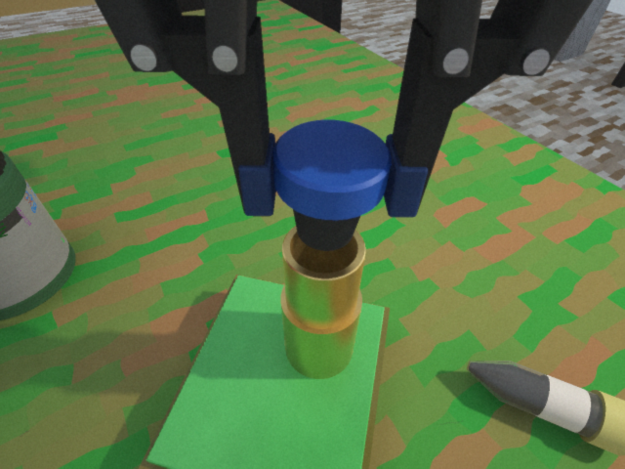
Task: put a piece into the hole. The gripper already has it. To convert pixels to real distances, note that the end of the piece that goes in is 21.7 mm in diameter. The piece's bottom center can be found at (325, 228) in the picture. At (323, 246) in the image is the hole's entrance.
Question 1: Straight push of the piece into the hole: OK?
Yes. It's lined up and straight, so slide it straight in.
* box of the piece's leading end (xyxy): [296, 209, 353, 250]
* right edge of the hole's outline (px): (358, 247)
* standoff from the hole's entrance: 7.9 mm
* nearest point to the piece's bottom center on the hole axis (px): (324, 229)
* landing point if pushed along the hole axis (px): (324, 245)
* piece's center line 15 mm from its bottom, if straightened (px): (327, 191)
